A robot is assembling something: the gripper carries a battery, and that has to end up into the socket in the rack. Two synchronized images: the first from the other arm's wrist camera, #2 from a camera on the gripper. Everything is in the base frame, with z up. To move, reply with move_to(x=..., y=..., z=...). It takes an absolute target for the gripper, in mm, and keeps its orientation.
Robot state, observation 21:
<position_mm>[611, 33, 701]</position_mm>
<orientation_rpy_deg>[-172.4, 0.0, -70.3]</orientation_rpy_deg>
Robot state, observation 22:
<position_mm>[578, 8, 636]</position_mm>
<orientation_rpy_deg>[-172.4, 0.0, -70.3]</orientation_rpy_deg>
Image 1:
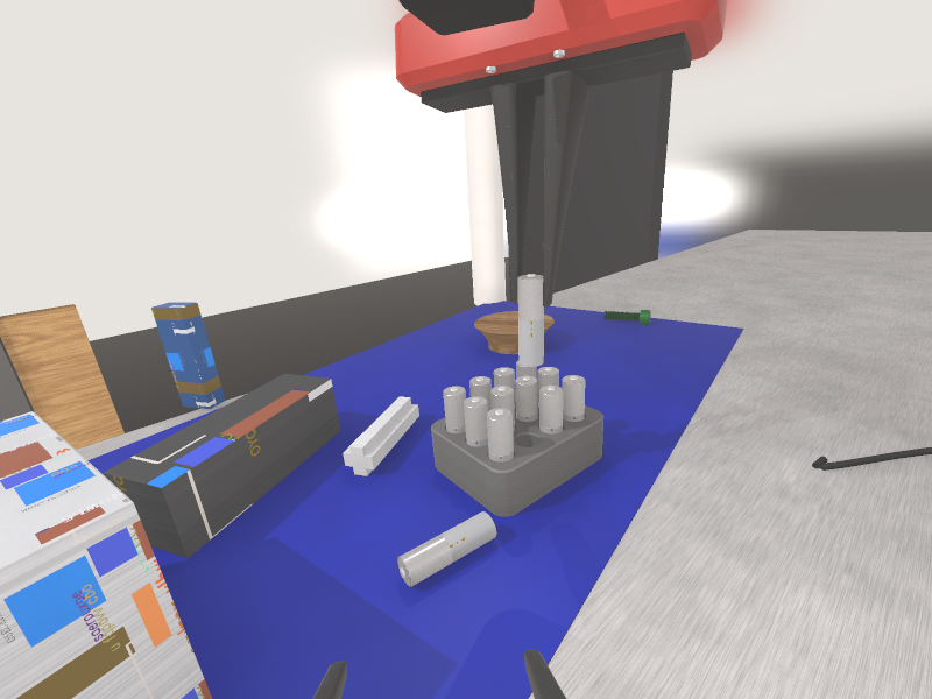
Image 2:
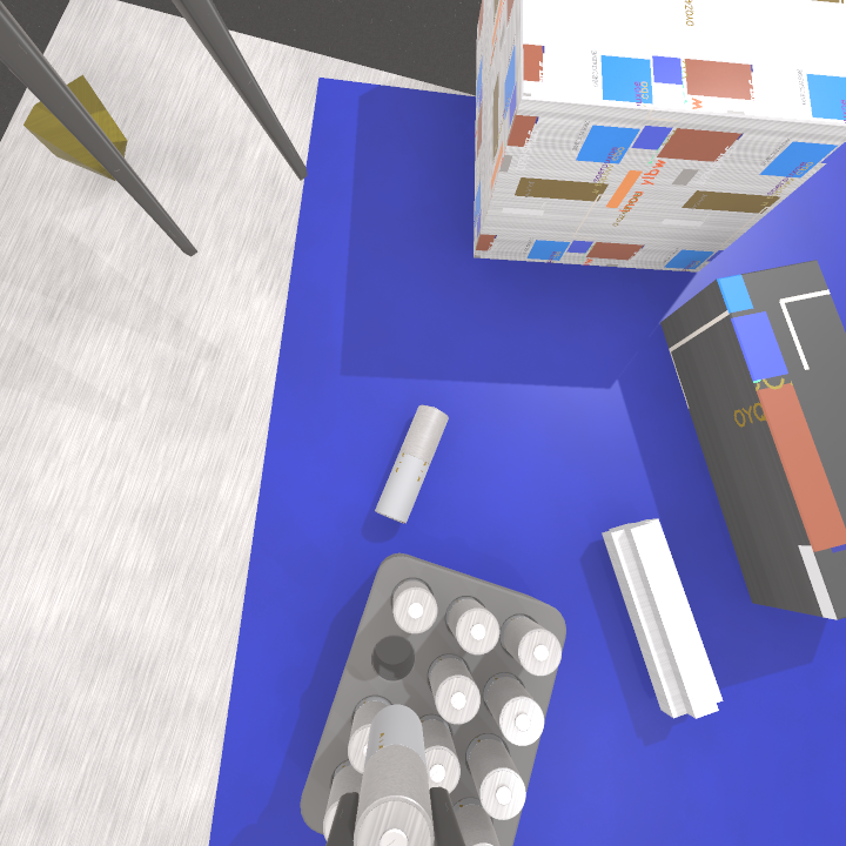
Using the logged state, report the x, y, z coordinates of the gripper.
[578, 8, 636]
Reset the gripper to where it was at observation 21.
move_to(x=611, y=33, z=701)
